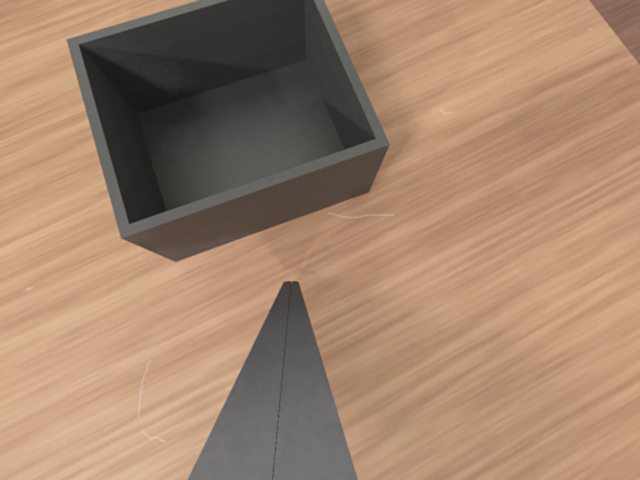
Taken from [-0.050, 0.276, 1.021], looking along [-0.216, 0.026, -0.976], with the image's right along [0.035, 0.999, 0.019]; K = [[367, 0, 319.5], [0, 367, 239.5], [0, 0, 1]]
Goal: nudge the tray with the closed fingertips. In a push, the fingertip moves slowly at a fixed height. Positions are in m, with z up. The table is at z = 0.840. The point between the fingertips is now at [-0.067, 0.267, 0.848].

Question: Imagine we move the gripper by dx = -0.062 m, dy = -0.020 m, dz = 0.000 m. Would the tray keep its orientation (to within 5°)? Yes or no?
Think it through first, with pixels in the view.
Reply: The push goes from [291, 285] to [249, 163].
In the view, it goes mostly up.
The center of mass is at [239, 132]. Projected to the push's height, it's at [244, 144].
The push's line passes through the center of mass.
Pushing up, through the center of mass, slides it with almost no turn.
Answer: Yes
